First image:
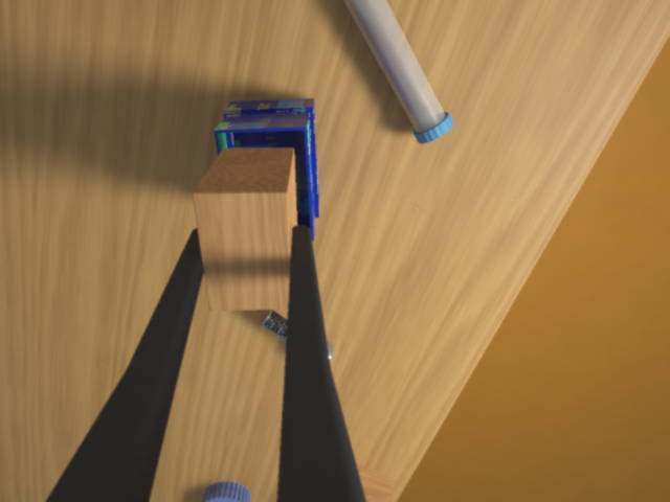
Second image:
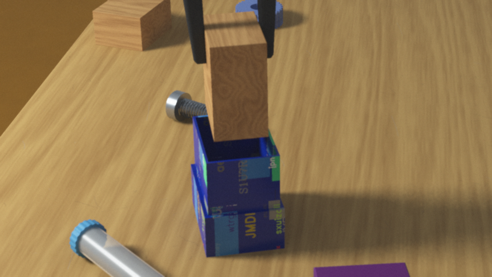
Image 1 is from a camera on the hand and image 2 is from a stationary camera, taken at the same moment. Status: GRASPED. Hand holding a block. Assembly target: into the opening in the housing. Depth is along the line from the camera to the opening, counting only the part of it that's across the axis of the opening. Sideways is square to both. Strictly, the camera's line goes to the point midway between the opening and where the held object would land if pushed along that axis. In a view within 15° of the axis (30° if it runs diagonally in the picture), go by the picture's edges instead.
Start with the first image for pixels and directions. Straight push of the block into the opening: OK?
Not yet. Twist the block 2 degrees counterclockwise, as seen from its back end. Then guide it straight in.
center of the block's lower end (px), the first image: (262, 197)
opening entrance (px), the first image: (267, 188)
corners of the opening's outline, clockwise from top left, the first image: (217, 133), (304, 129), (311, 238), (233, 241)
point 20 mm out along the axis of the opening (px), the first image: (261, 207)
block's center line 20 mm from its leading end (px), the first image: (256, 217)
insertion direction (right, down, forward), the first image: [-0.03, -0.46, 0.89]
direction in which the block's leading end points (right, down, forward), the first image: [-0.04, -0.46, 0.89]
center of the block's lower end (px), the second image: (236, 120)
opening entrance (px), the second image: (234, 135)
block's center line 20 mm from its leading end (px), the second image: (234, 84)
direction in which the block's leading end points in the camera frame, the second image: [0.03, 0.87, 0.49]
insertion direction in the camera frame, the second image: [0.02, 0.88, 0.48]
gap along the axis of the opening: 8.2 mm
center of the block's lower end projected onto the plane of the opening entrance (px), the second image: (236, 134)
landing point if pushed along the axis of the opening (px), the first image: (264, 190)
